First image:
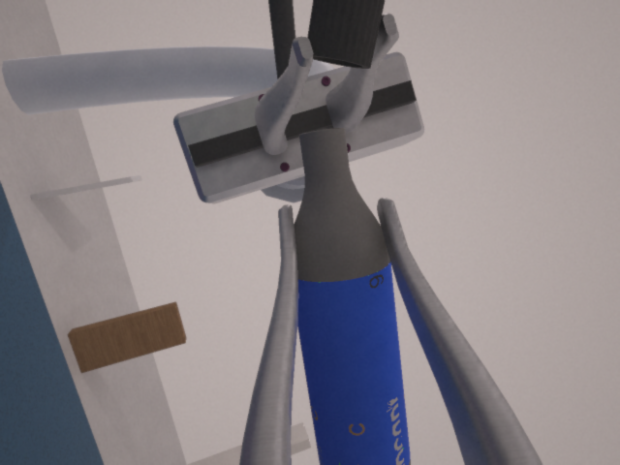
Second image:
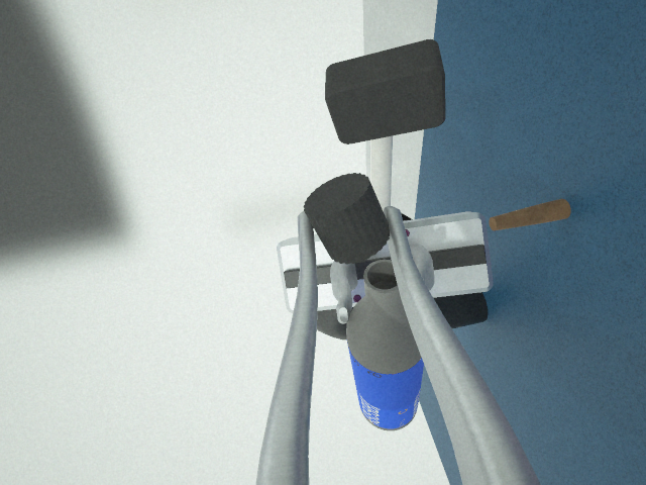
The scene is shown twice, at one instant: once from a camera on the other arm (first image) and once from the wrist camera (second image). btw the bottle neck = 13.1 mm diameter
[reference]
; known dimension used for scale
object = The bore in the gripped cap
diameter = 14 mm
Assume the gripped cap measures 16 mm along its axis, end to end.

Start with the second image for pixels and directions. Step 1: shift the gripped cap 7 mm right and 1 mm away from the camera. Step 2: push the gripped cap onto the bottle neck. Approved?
No. Swing the gripped cap's back end 17° right and 11° toward the camera, pivoting on its leading end. Then make that move, and guide it straight on.
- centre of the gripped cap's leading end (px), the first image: (337,62)
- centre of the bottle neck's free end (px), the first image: (321,131)
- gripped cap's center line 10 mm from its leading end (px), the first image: (344,21)
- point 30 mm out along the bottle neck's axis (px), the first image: (306,16)
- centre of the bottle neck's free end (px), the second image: (384,275)
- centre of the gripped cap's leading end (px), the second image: (358,240)
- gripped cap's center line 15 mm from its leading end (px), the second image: (337,197)
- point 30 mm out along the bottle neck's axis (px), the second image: (382,204)
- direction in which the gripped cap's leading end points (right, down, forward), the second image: [0.42, 0.73, 0.53]
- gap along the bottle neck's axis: 18 mm
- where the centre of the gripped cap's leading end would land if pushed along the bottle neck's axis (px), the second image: (362,278)
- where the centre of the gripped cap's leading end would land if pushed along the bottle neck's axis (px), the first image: (345,128)

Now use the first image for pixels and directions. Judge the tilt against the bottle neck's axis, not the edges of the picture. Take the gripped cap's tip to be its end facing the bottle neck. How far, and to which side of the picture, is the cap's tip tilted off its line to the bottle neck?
19° to the left
